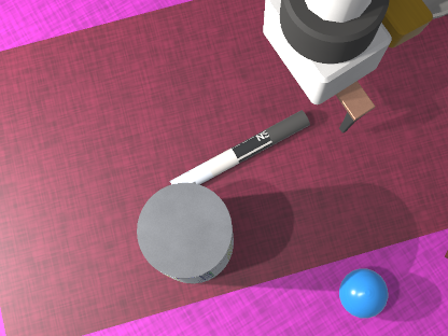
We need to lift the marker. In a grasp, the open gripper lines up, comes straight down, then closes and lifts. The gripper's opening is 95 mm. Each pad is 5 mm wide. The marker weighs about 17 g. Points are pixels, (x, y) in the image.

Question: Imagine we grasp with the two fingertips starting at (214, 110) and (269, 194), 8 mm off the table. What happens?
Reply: It's held firmly, and lifts cleanly.
